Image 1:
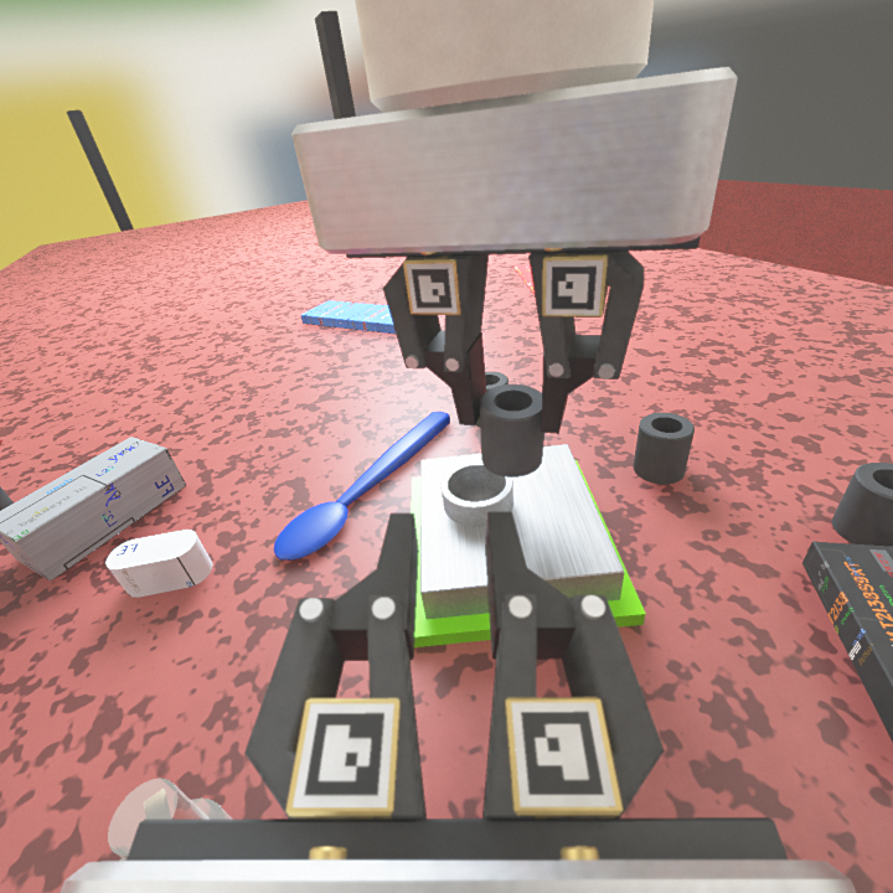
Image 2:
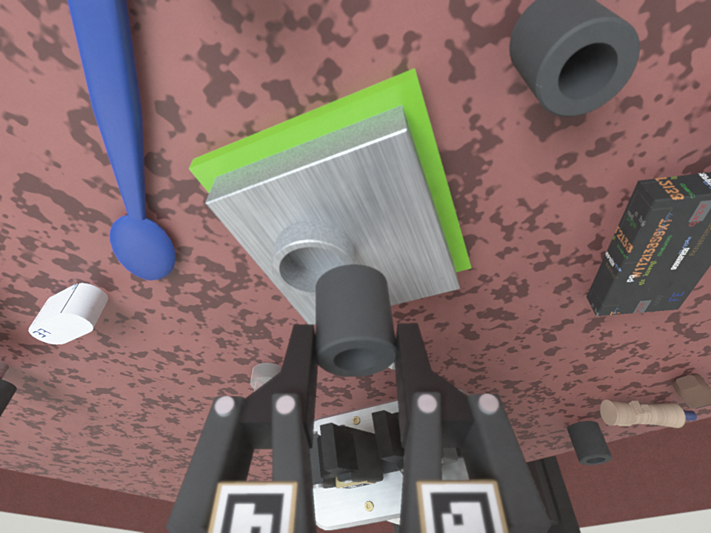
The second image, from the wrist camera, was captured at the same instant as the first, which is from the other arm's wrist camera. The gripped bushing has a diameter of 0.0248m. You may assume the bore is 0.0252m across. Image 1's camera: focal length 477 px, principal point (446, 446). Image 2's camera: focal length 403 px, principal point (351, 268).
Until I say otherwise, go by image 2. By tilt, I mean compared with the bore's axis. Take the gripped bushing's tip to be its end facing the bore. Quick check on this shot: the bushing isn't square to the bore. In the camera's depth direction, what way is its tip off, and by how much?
Toward the camera, 2.5°
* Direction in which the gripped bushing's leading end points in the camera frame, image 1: [0.07, 0.78, 0.62]
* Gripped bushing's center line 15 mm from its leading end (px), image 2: (354, 325)
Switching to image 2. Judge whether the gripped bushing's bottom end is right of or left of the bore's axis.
Right
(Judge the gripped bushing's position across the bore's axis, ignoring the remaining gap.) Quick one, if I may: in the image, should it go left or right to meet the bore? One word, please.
left
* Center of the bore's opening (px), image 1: (476, 482)
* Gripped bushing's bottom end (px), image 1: (511, 456)
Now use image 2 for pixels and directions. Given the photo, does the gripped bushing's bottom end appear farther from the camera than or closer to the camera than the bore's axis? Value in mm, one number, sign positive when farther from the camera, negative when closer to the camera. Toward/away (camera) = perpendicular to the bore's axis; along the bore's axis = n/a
-5.6
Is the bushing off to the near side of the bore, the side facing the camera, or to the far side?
near
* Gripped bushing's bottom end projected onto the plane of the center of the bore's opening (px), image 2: (351, 262)
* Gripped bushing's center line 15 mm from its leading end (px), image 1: (512, 427)
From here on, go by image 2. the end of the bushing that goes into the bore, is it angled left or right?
left
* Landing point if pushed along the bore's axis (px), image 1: (512, 480)
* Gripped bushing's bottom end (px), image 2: (351, 287)
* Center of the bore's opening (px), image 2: (313, 271)
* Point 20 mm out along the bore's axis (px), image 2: (309, 314)
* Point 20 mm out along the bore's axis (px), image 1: (473, 443)
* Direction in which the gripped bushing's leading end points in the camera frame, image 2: [-0.06, -0.76, 0.64]
